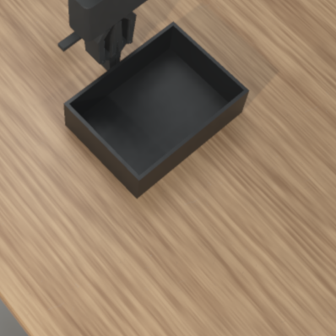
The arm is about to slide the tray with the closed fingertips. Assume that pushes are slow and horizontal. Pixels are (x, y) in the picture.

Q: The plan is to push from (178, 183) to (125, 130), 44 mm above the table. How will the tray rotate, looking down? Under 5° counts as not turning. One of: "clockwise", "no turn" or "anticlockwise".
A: clockwise
